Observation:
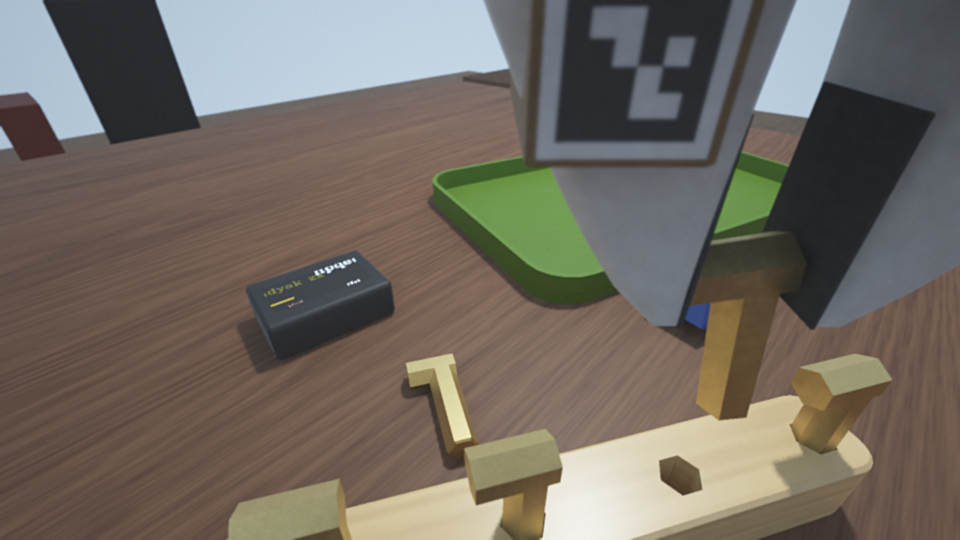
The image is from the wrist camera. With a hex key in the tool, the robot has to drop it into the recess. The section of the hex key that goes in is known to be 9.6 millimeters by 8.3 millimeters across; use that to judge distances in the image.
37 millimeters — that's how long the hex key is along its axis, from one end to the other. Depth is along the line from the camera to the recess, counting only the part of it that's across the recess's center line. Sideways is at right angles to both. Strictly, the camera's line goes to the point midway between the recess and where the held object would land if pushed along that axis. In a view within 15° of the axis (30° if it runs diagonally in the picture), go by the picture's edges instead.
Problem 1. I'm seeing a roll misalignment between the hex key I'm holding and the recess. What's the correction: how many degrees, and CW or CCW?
16° CCW
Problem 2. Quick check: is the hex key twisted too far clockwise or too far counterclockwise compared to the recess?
clockwise
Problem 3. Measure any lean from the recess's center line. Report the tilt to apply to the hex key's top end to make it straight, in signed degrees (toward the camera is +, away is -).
-9°
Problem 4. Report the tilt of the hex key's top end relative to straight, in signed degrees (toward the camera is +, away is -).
+9°
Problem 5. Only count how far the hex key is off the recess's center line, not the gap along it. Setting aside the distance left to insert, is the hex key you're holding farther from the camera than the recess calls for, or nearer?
Nearer
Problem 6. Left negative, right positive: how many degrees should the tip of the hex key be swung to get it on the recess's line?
-7°
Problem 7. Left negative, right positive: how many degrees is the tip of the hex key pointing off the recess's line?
7°
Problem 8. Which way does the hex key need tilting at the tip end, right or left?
Left
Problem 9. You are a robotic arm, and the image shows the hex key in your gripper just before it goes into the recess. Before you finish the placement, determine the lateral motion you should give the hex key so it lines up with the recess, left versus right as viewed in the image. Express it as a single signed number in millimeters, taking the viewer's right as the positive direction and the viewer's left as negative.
-1.6 mm
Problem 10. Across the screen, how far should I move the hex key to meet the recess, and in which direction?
1.6 mm to the left
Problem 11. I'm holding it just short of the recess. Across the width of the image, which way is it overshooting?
To the right.
